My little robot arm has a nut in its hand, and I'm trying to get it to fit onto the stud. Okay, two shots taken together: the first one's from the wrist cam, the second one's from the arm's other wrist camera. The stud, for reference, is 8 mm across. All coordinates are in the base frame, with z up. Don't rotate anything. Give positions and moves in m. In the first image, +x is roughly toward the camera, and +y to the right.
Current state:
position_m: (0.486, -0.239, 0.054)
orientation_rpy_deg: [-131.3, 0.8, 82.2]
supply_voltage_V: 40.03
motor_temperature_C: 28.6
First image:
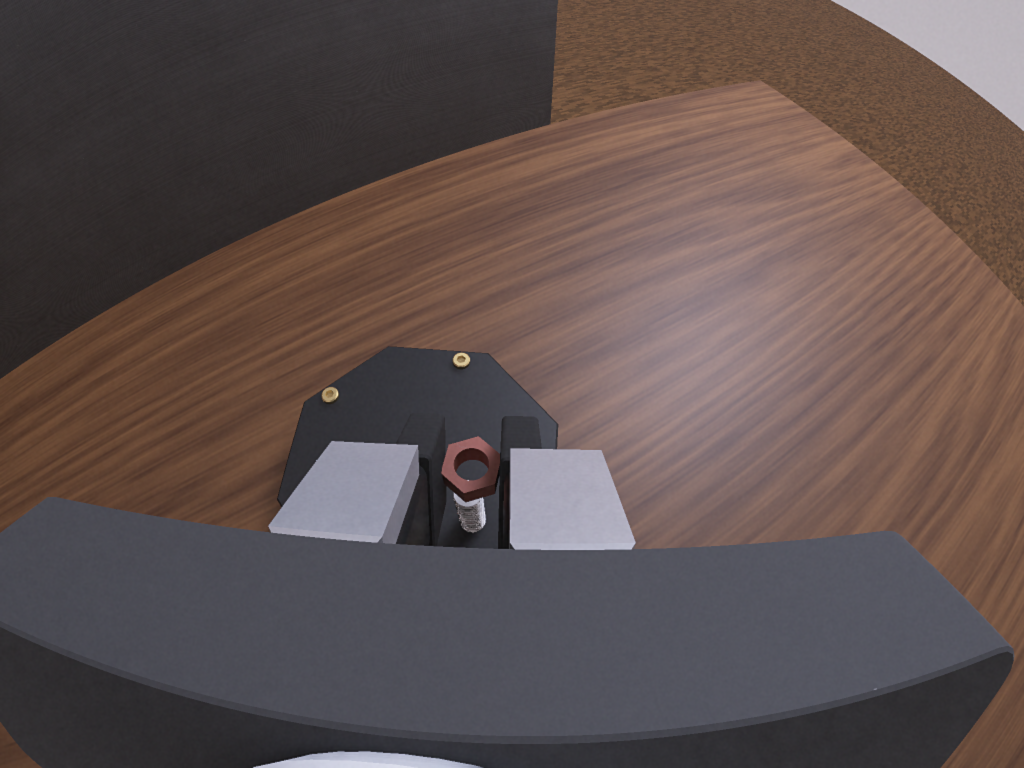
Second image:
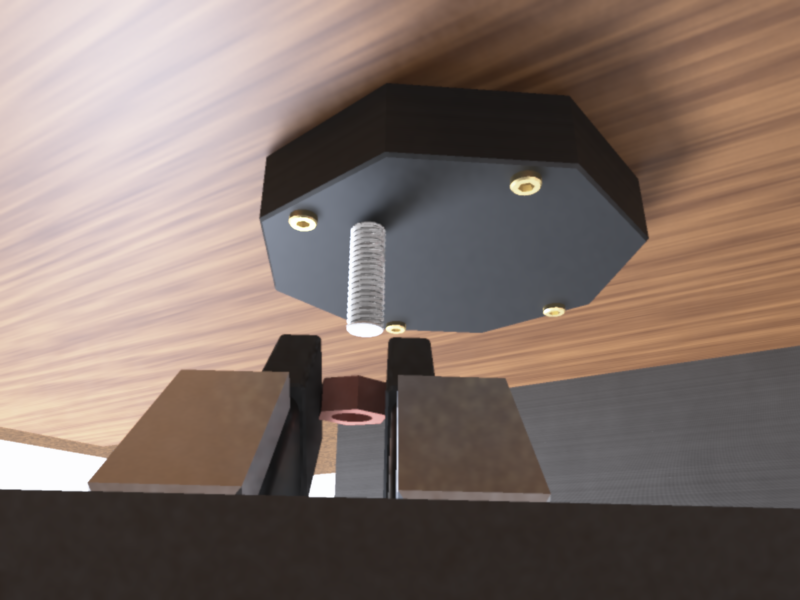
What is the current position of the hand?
(0.486, -0.239, 0.054)

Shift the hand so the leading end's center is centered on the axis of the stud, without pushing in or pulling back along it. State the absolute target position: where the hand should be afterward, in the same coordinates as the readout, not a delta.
(0.486, -0.241, 0.054)

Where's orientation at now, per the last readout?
[-131.3, 0.8, 82.2]
